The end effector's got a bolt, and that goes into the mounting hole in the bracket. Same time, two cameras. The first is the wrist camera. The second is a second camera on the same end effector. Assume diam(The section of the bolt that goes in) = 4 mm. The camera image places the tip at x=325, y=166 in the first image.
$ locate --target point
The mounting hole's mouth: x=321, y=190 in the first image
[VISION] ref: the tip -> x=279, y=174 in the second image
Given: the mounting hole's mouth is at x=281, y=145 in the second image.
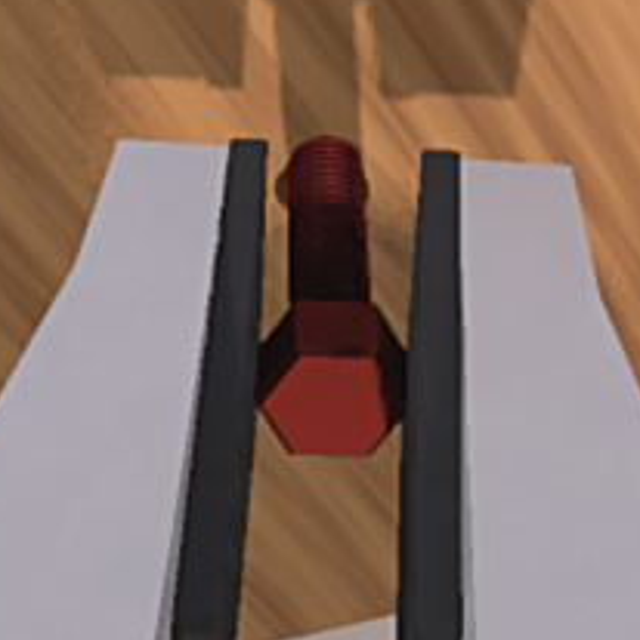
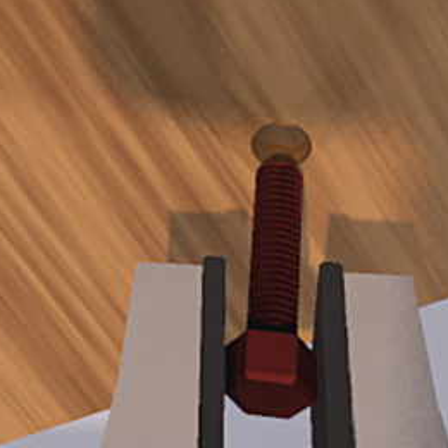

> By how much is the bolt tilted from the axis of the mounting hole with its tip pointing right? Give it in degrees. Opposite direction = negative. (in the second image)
4

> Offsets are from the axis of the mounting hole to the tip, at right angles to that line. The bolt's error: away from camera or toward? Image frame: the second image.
Away from the camera.

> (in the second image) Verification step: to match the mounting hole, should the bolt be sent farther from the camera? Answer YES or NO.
NO

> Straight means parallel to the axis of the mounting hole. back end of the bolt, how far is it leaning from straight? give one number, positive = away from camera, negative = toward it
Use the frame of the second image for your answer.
+14°

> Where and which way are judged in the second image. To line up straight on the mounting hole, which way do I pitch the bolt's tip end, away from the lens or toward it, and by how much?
Away from the lens, 14°
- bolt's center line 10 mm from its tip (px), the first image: x=329, y=283
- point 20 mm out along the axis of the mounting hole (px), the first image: x=300, y=516
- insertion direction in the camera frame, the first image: [0.04, -0.70, 0.71]
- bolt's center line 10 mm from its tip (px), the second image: x=274, y=284
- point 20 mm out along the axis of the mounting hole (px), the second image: x=289, y=338
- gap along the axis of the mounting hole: 0.6 mm
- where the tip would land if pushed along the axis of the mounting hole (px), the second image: x=279, y=169
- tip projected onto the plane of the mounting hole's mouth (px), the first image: x=325, y=157

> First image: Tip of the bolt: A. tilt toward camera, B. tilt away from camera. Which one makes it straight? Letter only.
A

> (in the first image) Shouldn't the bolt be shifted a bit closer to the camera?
No

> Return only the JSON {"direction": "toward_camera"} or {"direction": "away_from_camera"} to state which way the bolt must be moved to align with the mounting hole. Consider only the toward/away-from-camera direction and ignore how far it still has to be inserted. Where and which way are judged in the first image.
{"direction": "away_from_camera"}
